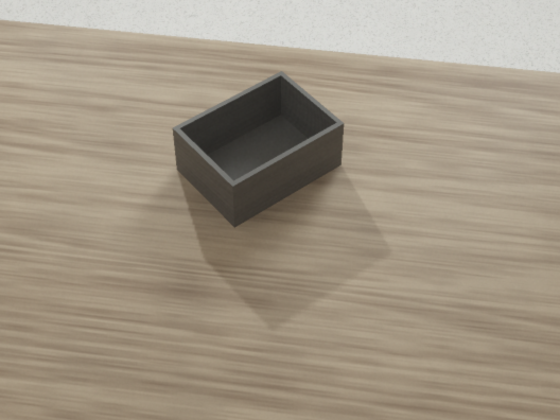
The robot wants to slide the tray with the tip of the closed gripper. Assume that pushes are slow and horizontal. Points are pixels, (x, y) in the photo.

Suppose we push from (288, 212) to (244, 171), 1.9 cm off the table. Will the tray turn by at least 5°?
Yes
